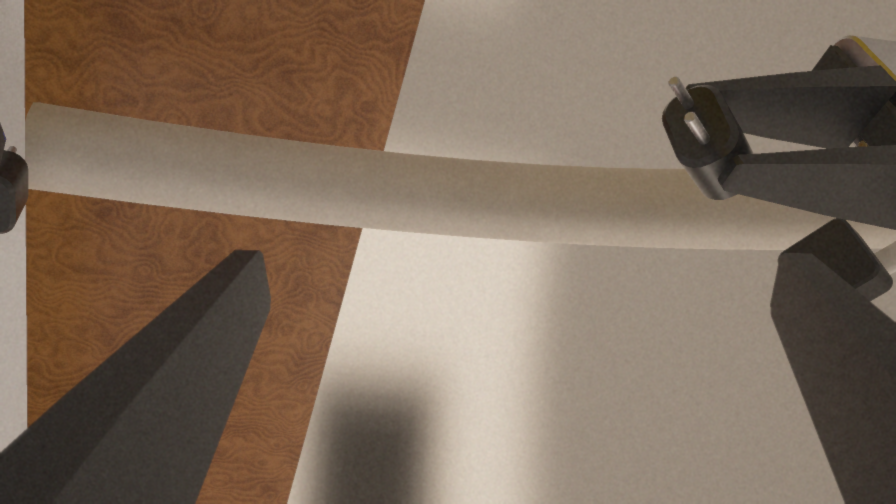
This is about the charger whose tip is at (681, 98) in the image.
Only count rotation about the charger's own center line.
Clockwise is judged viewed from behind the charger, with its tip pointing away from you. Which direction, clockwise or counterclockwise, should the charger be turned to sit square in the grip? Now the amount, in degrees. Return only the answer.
clockwise, 7°
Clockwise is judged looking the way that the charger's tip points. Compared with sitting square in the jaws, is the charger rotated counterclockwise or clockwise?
counterclockwise
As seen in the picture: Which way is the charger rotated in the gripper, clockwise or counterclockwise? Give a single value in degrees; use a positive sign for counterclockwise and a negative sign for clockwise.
-7
